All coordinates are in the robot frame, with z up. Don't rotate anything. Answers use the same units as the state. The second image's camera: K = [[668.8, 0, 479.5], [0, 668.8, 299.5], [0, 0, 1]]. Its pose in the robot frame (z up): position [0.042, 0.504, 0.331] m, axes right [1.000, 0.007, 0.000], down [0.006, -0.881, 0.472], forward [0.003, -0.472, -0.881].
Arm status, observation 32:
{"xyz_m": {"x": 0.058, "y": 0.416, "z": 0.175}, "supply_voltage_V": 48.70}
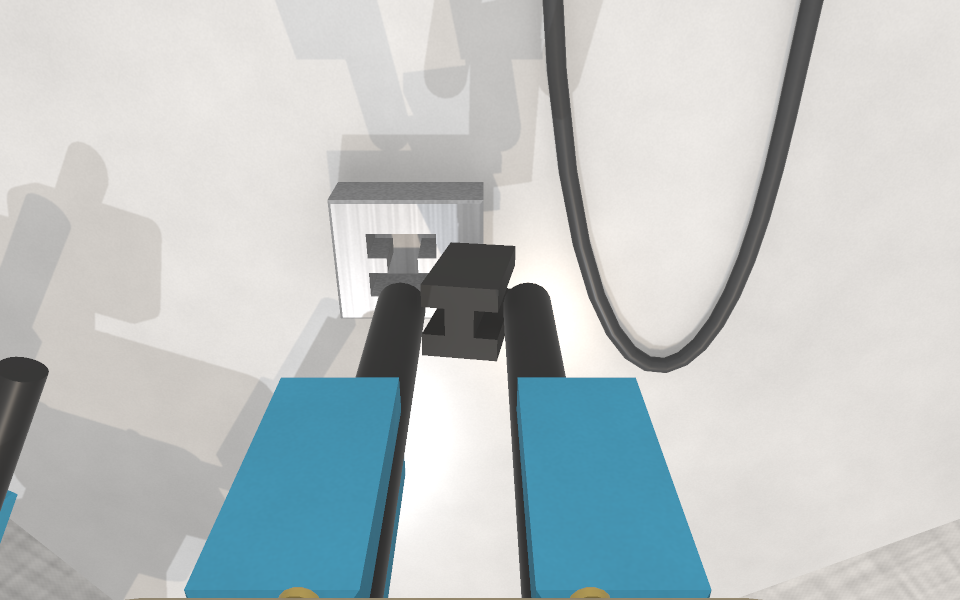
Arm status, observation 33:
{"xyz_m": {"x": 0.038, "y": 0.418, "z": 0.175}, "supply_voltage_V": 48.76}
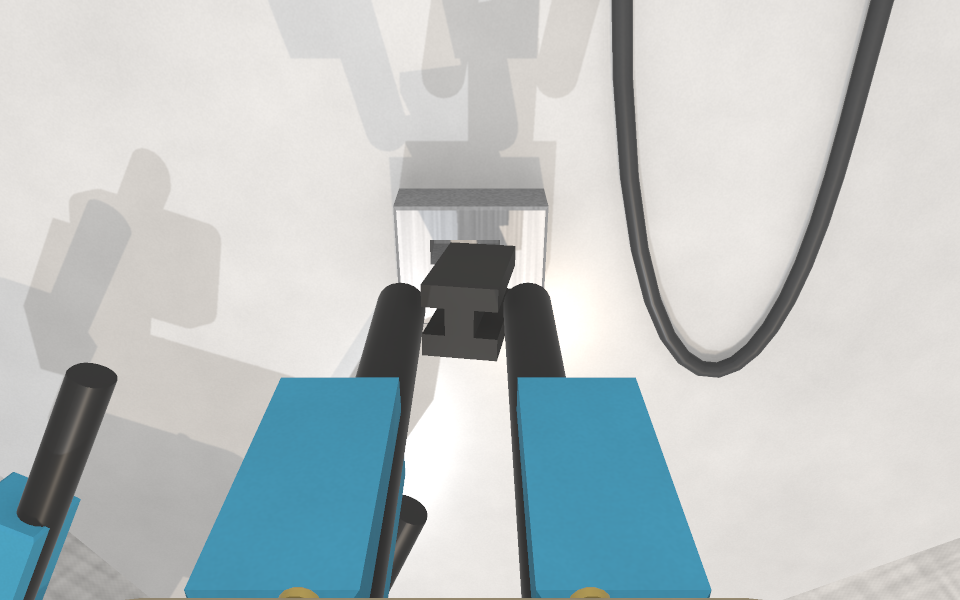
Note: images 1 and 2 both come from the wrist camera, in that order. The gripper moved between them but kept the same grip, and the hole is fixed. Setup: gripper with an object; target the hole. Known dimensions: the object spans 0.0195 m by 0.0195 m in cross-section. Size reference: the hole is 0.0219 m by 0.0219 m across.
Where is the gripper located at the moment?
{"x": 0.038, "y": 0.418, "z": 0.175}
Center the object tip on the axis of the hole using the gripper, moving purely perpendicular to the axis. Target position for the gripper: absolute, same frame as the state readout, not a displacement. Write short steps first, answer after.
Now at {"x": 0.038, "y": 0.418, "z": 0.175}
Move by {"x": -0.005, "y": -0.005, "z": 0.000}
x: 0.038 - 0.005 = 0.033
y: 0.418 - 0.005 = 0.413
z: 0.175 + 0.000 = 0.175
Answer: {"x": 0.033, "y": 0.413, "z": 0.175}
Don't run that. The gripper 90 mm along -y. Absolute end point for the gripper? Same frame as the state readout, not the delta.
{"x": 0.038, "y": 0.328, "z": 0.175}
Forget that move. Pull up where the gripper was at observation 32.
{"x": 0.058, "y": 0.416, "z": 0.175}
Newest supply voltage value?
48.76 V
